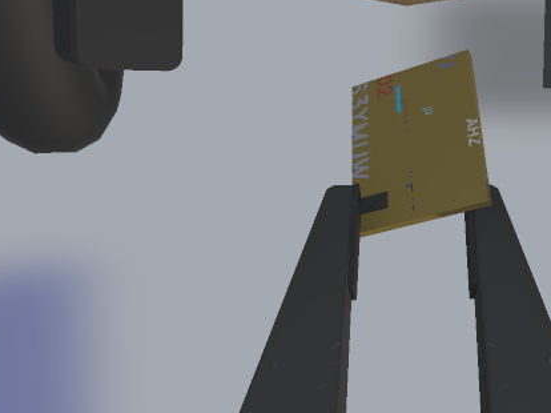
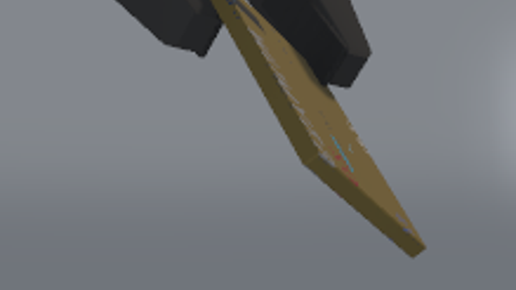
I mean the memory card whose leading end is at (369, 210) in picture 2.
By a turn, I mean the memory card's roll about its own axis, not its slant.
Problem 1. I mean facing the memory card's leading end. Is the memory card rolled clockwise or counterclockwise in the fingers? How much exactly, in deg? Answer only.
Clockwise, 23°
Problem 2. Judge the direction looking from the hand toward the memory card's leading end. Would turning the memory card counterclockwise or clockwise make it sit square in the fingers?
Clockwise
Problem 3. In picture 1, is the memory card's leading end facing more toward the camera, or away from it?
Away
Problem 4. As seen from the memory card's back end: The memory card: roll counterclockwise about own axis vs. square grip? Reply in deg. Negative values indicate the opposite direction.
23
